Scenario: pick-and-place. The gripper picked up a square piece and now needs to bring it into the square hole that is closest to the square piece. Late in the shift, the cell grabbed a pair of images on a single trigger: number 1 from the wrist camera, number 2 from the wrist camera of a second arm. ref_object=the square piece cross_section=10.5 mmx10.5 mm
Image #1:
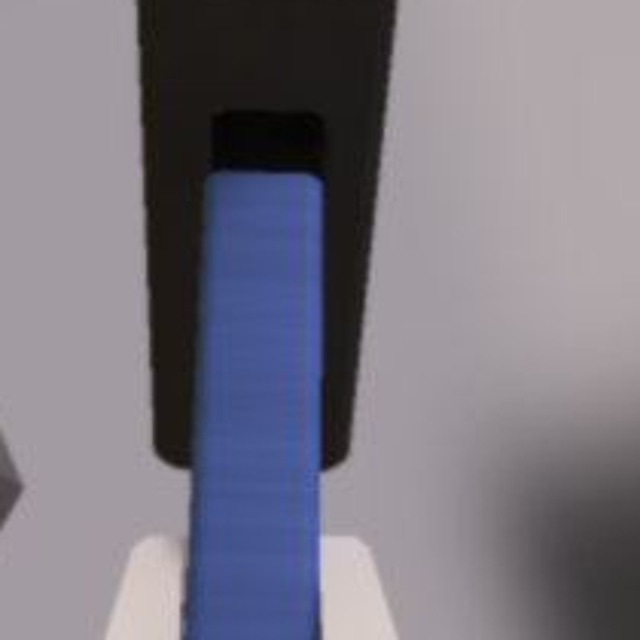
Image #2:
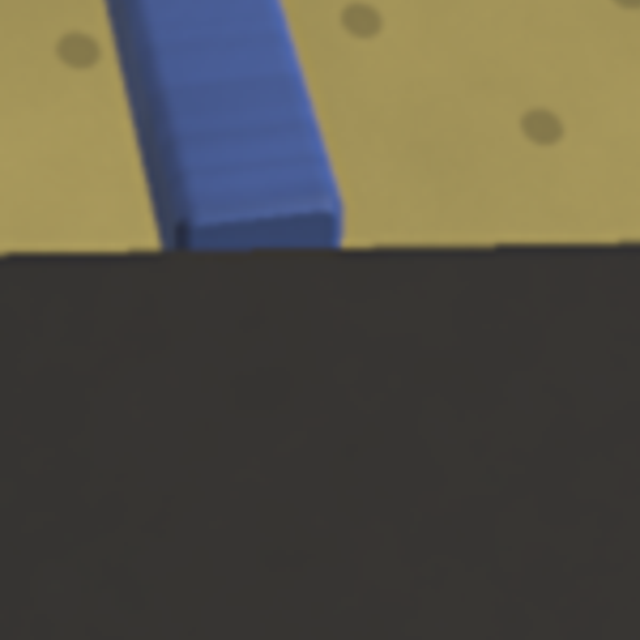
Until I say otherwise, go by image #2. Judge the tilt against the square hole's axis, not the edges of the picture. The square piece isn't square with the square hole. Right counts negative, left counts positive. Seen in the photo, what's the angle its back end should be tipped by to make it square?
-8°
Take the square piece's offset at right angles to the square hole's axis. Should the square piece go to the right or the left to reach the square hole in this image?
The left
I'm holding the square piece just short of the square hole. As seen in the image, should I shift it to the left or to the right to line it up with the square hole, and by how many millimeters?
To the left, 2 mm
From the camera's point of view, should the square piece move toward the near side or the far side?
Toward the near side.
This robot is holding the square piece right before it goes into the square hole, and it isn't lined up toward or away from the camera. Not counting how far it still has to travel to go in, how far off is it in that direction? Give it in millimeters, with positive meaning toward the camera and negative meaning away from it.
-1 mm
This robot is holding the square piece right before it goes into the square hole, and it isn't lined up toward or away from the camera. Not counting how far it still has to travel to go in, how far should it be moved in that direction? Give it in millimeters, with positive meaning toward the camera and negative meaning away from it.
+1 mm
